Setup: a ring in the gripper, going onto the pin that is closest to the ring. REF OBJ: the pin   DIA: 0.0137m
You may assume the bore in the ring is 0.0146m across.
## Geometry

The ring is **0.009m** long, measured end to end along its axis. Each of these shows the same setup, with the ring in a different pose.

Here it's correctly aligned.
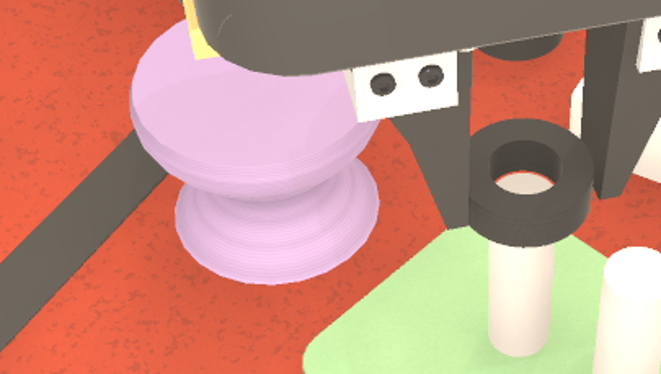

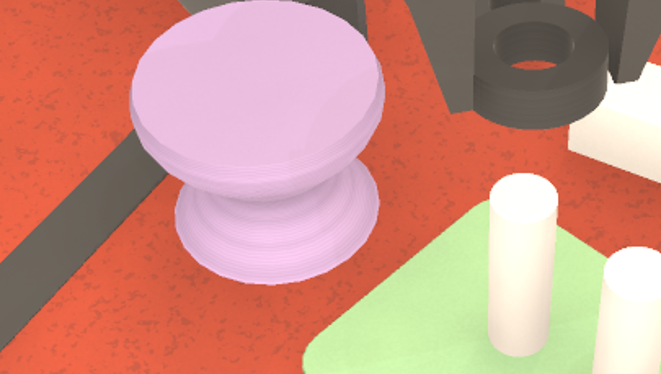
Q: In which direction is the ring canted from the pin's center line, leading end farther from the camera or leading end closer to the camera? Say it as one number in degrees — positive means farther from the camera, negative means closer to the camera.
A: -5
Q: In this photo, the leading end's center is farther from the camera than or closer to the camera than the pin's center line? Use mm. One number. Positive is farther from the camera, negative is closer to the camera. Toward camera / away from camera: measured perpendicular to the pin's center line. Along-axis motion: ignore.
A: +1.7
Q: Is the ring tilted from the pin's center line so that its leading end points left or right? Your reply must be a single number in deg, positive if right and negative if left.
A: +3
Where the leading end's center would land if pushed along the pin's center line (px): (529, 192)
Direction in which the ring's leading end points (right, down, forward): [0.01, 0.69, 0.72]

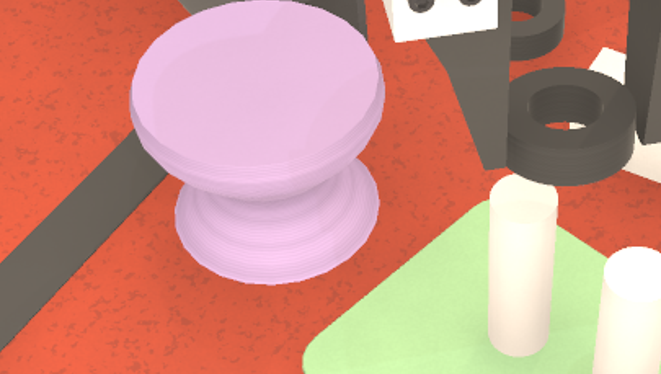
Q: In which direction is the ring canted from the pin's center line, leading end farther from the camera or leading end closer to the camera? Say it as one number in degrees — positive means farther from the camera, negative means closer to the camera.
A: -8
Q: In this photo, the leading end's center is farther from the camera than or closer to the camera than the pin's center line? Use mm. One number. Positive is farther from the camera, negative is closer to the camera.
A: +3.0
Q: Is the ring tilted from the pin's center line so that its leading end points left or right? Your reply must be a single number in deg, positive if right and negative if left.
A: +2
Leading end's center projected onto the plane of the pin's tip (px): (561, 188)
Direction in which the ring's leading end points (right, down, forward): [0.00, 0.73, 0.68]

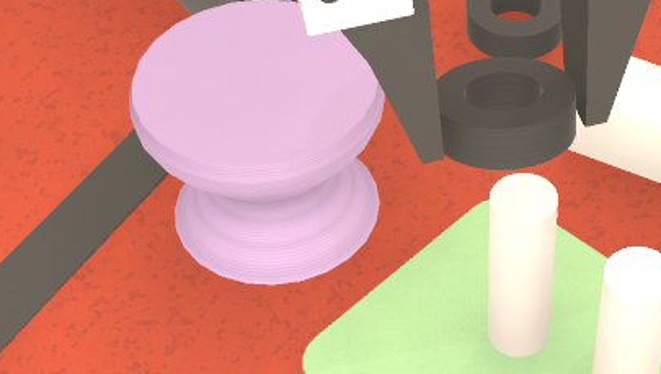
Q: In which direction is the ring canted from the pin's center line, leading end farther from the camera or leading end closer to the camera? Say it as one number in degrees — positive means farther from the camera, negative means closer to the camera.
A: -14
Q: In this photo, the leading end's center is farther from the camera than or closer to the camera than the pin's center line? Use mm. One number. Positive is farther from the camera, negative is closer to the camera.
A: -1.3
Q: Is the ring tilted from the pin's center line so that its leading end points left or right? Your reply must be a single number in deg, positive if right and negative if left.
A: +3
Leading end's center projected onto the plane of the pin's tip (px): (503, 202)
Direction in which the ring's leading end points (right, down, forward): [0.03, 0.79, 0.61]
